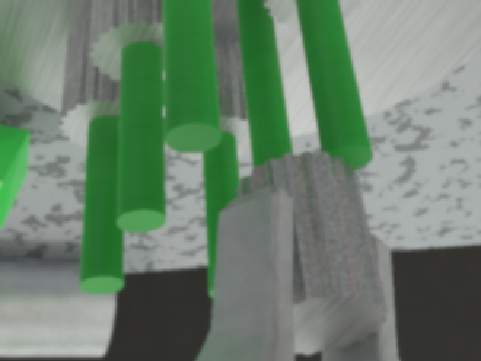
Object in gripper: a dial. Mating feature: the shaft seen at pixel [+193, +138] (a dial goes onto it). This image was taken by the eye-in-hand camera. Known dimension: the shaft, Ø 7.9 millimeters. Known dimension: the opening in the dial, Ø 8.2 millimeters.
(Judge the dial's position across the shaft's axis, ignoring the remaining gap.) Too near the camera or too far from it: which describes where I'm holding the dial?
Too far from it.

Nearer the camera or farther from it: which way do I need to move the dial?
Nearer the camera.

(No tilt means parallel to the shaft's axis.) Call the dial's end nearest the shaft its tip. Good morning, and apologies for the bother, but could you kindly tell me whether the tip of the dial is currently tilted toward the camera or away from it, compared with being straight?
Away

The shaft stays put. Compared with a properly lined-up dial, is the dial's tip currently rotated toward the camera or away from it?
The tip is rotated 2.9° away from the camera.

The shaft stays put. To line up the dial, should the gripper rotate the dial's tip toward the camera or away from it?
Rotate the tip 2.9° toward the camera.

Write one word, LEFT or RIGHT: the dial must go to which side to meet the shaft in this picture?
LEFT
